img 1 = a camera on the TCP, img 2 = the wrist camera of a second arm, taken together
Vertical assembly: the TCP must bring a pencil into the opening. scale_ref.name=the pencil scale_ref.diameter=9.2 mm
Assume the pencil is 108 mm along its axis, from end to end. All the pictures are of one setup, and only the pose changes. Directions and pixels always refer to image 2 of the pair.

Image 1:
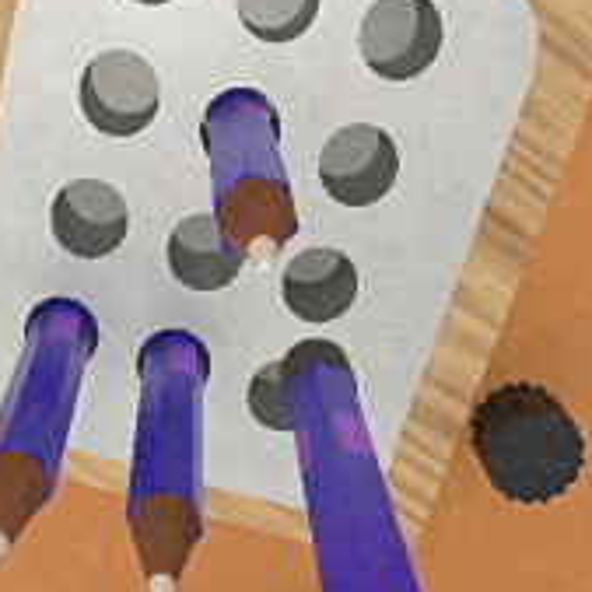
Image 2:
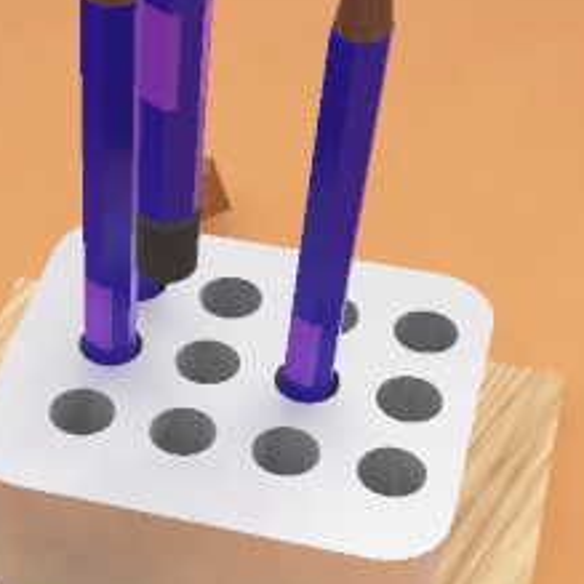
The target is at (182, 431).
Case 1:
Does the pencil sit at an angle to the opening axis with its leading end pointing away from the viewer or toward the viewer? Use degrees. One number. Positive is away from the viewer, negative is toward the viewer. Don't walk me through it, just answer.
0.0

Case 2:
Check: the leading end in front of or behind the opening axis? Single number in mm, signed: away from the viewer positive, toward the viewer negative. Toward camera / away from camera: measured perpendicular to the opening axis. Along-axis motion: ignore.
+2.6

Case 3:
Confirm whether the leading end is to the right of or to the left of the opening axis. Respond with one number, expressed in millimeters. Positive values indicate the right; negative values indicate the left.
-3.9

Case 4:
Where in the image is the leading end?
(166, 268)

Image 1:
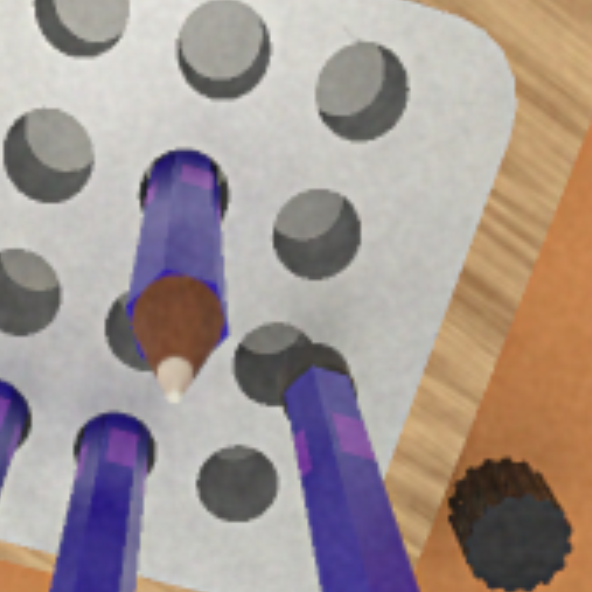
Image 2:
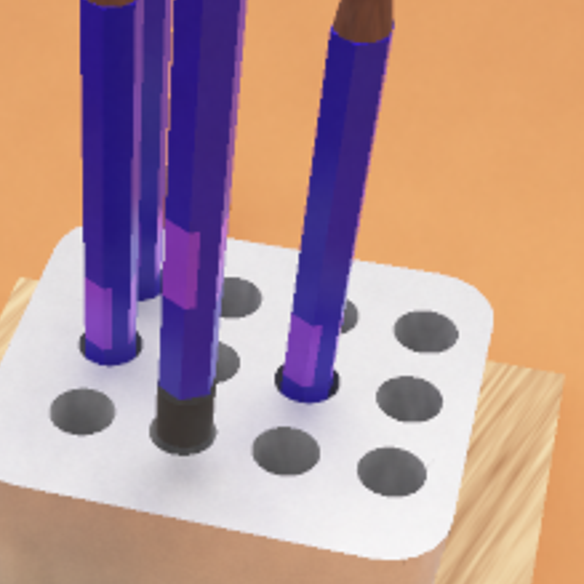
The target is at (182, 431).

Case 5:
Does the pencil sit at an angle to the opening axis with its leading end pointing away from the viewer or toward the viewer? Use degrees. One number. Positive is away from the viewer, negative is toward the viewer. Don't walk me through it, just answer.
0.0

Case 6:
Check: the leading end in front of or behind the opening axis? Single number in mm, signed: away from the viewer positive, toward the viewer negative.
-4.7

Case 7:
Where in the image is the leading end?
(183, 431)

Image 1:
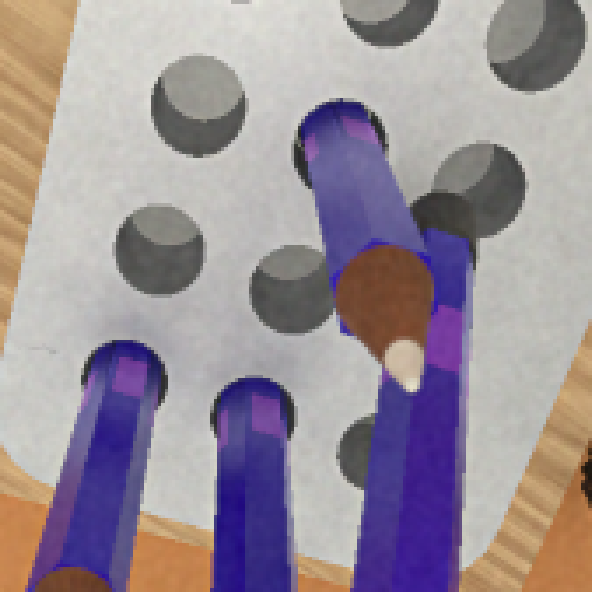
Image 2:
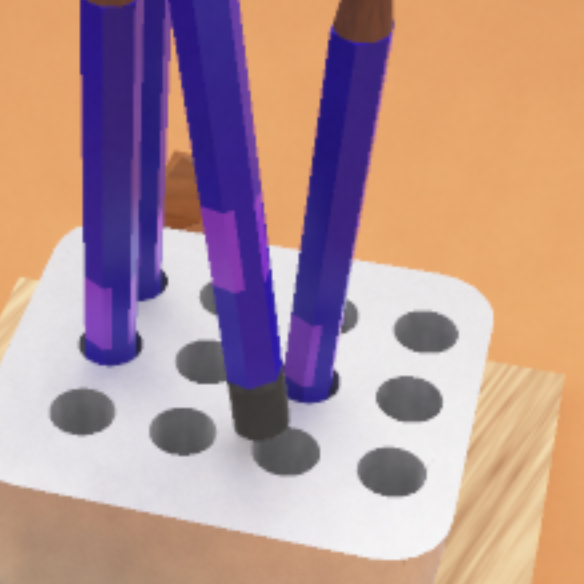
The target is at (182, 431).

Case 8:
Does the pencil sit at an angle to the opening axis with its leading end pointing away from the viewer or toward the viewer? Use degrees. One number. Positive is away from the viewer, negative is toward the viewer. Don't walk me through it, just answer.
-6.8

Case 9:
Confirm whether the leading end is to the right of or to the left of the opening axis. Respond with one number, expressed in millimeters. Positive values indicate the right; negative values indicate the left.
+13.0

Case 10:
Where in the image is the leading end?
(262, 427)

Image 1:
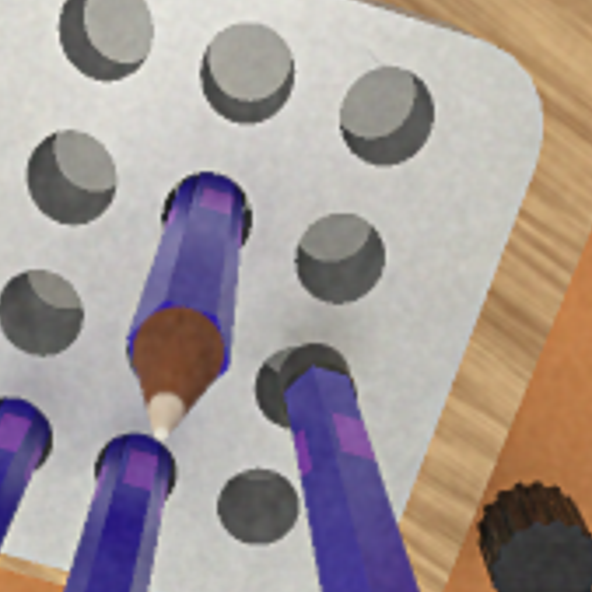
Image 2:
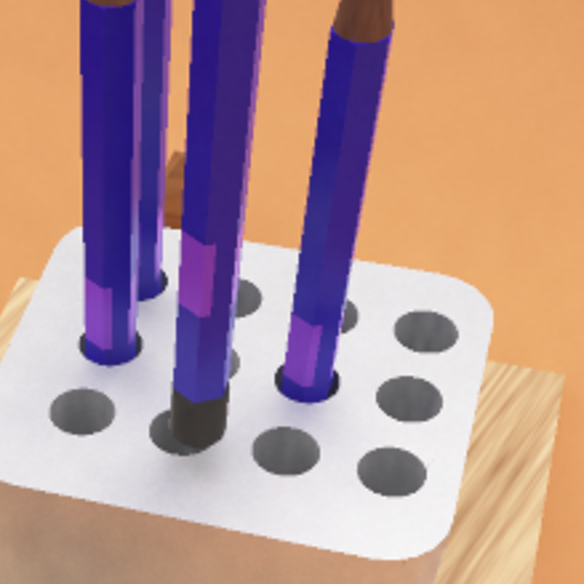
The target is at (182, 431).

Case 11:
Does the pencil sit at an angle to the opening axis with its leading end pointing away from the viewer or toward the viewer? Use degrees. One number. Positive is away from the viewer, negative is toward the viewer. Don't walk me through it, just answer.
+2.6

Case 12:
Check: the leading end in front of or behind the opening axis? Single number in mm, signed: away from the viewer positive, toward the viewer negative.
-1.8

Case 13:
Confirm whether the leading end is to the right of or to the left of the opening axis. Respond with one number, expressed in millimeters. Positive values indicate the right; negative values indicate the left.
+2.4

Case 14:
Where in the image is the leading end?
(197, 431)

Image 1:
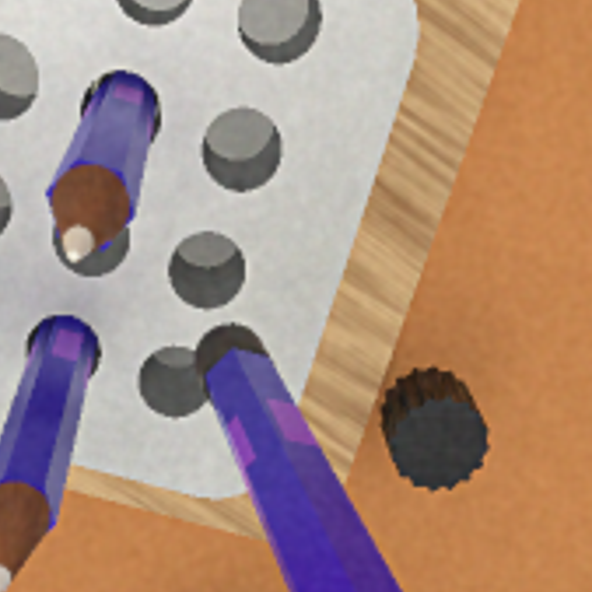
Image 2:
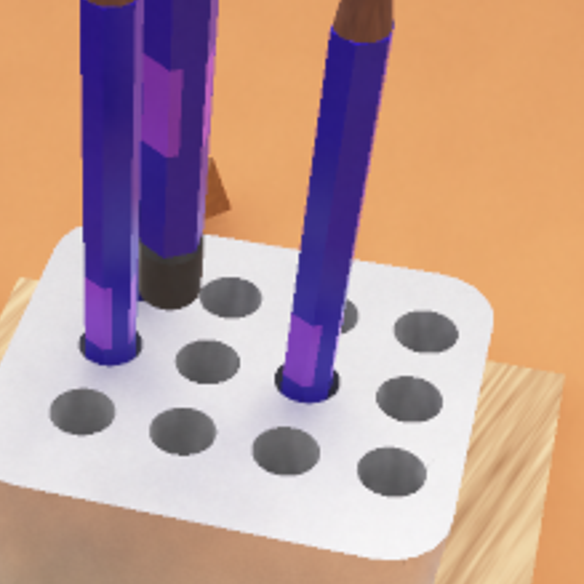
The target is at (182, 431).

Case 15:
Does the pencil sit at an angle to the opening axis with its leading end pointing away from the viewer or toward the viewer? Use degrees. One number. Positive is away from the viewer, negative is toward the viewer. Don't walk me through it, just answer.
+7.6

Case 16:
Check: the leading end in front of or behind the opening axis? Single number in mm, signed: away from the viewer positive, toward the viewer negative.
-2.8

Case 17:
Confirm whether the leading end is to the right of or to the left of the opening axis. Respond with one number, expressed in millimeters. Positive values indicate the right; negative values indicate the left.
-3.2

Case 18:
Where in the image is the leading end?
(169, 291)
